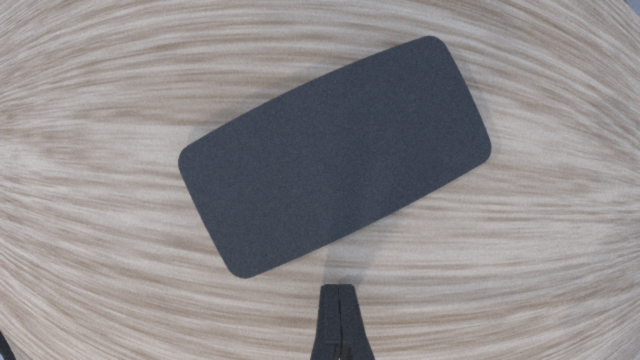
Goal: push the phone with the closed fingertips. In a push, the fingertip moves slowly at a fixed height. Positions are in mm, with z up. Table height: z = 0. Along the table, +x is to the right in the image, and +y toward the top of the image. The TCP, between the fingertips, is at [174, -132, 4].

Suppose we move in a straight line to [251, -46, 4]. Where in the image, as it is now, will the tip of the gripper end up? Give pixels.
[488, 116]

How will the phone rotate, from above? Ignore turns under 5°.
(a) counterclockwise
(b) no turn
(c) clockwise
a
